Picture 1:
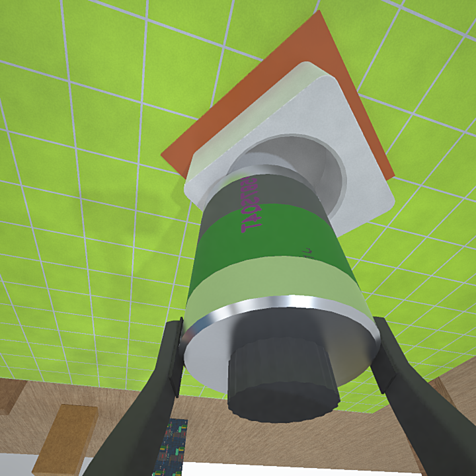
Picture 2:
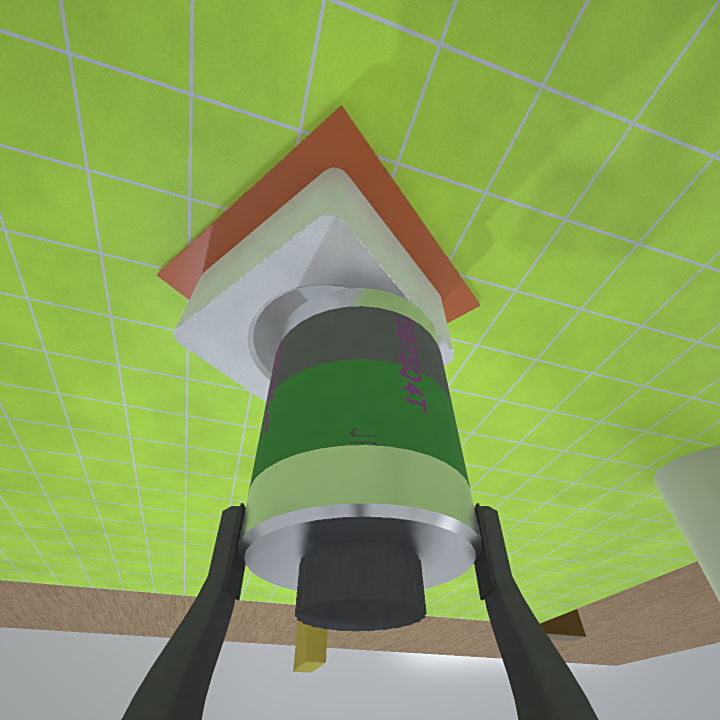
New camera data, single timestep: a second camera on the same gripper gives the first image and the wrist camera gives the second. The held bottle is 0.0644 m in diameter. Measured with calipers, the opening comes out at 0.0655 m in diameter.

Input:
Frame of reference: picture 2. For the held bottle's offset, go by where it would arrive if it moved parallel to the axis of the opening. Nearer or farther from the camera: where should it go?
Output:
farther
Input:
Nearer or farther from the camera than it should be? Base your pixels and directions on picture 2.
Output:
nearer
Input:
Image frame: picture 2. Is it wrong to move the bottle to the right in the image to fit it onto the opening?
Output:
Yes
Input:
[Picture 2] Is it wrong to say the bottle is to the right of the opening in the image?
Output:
No
